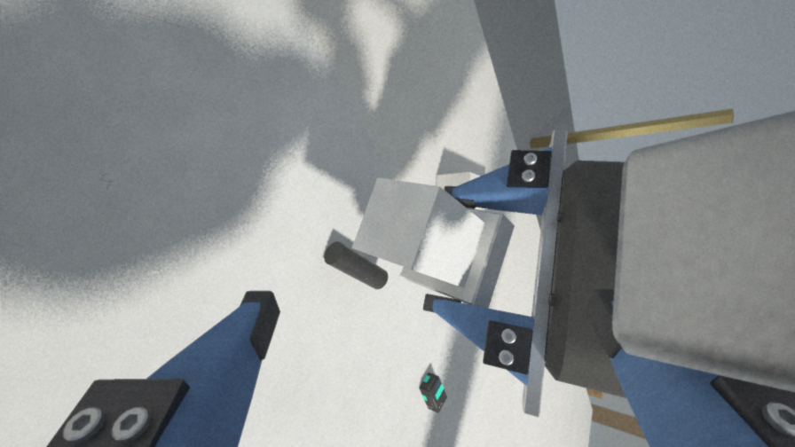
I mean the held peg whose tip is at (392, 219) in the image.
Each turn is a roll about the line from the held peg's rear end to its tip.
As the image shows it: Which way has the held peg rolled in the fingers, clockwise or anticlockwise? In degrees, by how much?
clockwise, 10°
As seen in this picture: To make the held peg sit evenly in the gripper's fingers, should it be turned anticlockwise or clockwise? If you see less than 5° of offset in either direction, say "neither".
anticlockwise
